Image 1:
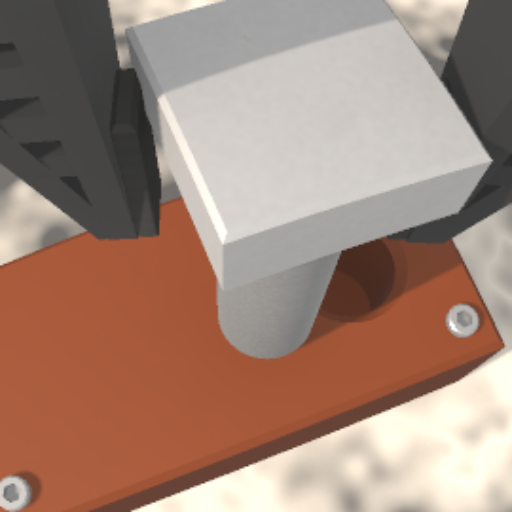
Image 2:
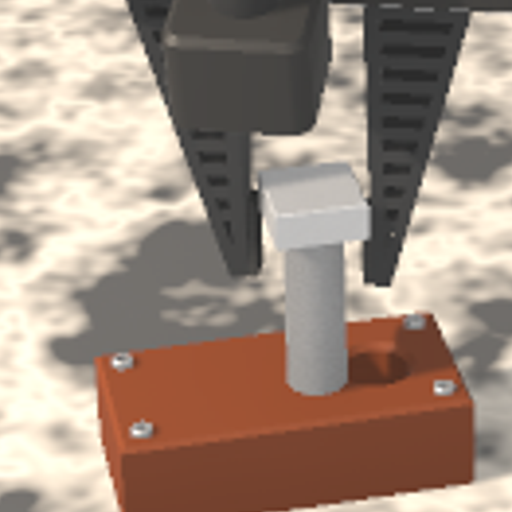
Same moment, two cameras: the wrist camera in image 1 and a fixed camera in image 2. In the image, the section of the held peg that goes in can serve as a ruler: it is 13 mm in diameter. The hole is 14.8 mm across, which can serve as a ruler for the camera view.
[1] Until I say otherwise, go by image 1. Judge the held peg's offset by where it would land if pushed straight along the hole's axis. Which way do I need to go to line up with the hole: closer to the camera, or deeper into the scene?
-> Deeper into the scene.
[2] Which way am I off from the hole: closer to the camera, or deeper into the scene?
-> Closer to the camera.
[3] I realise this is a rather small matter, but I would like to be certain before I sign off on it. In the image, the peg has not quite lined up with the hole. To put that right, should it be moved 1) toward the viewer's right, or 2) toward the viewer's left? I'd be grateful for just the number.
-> 1
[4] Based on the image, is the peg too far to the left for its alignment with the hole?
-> Yes
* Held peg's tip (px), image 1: [266, 312]
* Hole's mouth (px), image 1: [347, 263]
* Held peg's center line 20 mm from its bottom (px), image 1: [276, 250]
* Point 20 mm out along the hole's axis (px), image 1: [376, 193]
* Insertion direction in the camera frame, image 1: [0.00, 0.19, 0.98]
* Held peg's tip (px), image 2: [317, 378]
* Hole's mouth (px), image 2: [375, 363]
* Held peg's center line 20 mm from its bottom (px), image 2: [315, 301]
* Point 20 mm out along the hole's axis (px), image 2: [374, 286]
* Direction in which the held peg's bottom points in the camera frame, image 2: [0.00, 0.88, 0.48]
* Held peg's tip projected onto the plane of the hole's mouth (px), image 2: [317, 379]
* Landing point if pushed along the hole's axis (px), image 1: [265, 313]
